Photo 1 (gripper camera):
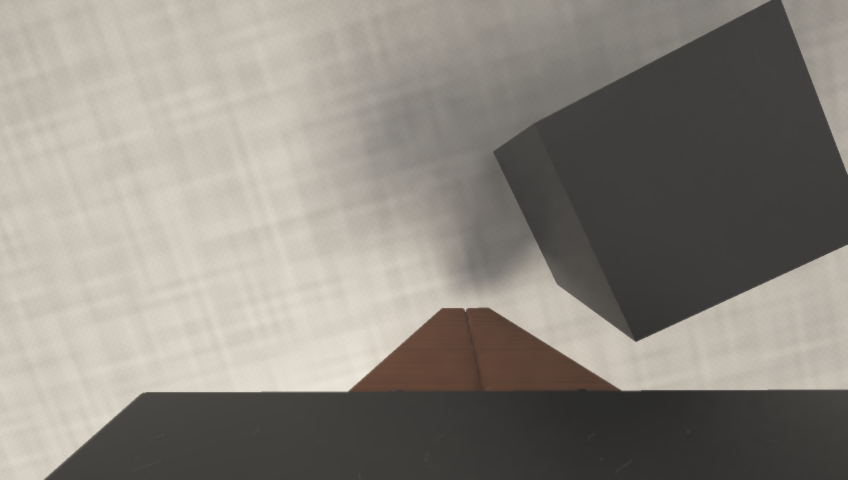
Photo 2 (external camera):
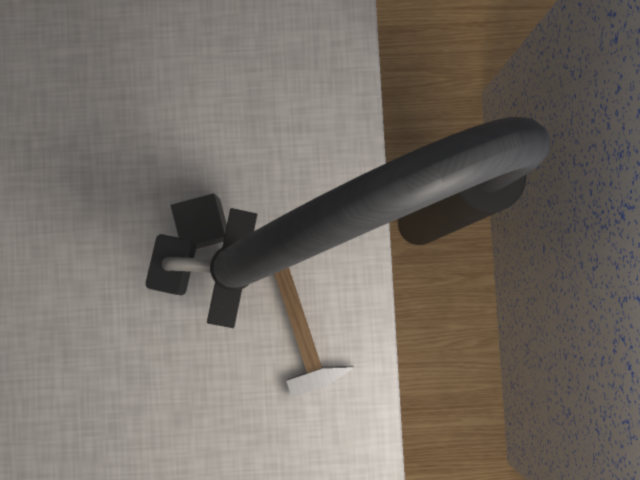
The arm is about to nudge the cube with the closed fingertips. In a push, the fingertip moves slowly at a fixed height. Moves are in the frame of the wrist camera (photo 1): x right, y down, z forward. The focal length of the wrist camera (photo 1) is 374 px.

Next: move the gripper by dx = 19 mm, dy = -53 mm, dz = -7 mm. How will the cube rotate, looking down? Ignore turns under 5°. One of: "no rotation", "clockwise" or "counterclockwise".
clockwise

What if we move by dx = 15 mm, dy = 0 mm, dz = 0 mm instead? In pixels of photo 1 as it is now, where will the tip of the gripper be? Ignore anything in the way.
[510, 325]
